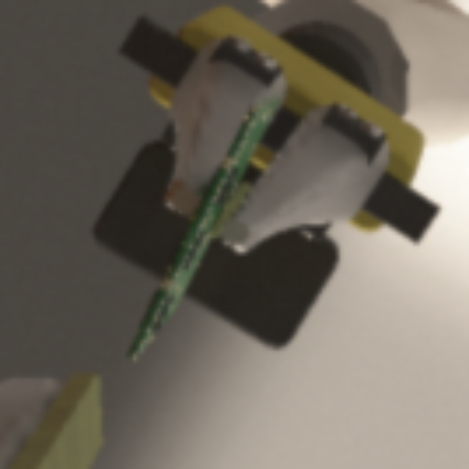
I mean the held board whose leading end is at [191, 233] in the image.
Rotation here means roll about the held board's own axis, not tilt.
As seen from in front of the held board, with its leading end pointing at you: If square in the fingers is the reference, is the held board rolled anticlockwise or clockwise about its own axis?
Anticlockwise

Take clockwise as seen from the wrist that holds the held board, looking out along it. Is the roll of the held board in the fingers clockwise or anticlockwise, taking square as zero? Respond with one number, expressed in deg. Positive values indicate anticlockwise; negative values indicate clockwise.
-6

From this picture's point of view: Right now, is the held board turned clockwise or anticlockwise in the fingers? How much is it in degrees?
Anticlockwise, 6°
